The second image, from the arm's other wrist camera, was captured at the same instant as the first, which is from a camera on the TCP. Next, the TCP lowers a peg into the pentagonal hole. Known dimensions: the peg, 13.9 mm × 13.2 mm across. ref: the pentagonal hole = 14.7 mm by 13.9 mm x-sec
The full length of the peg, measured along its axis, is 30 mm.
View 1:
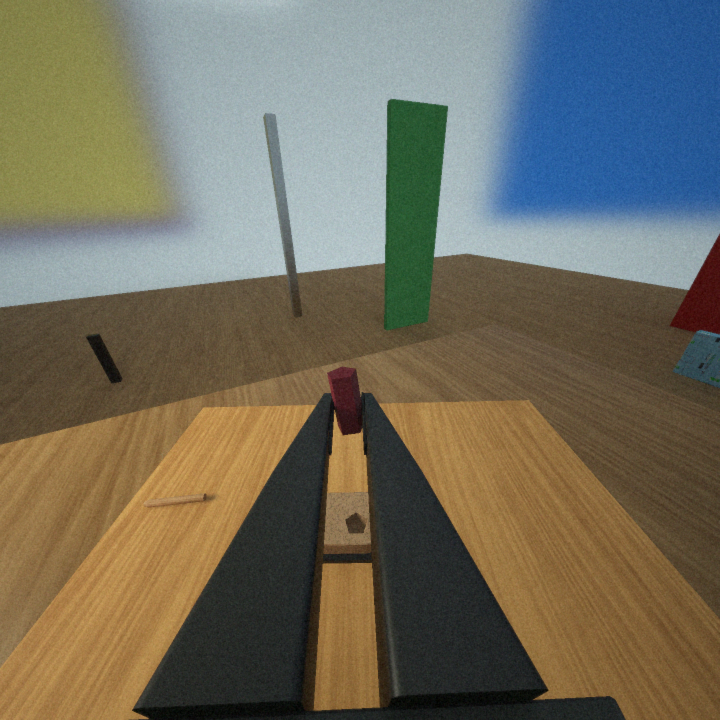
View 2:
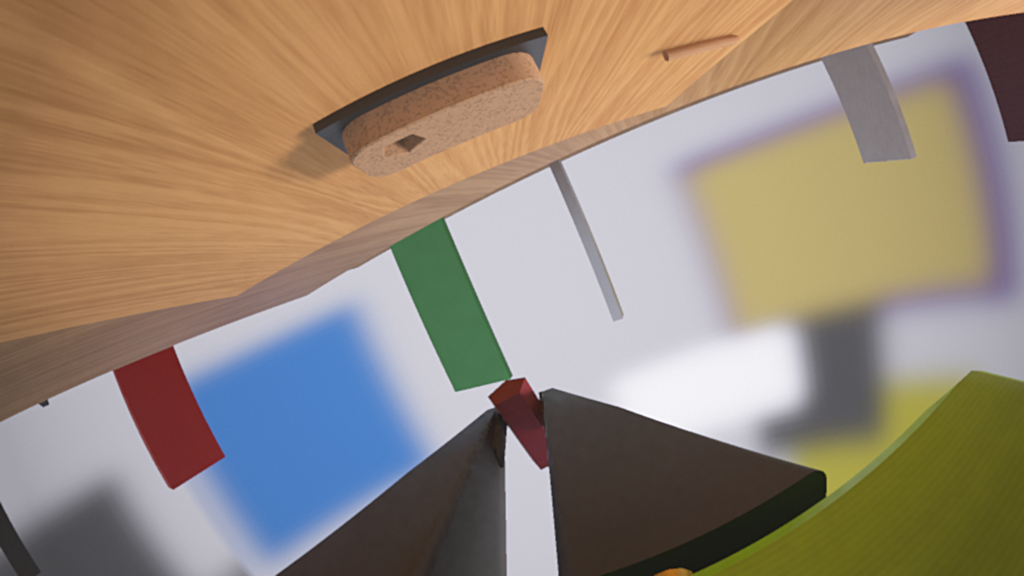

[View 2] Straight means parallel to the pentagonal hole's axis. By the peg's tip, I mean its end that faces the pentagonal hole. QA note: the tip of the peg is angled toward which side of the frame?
Left
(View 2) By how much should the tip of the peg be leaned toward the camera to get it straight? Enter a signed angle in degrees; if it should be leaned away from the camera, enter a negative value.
-6°
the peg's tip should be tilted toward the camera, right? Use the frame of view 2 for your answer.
no
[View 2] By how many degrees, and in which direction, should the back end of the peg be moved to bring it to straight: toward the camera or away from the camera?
6°, toward the camera
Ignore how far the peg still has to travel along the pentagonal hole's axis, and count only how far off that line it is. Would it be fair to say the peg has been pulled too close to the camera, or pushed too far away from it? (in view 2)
pulled
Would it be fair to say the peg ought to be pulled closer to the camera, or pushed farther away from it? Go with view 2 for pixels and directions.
pushed
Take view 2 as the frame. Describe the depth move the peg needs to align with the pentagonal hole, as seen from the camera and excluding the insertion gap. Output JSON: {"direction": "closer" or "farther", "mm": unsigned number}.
{"direction": "farther", "mm": 1.0}
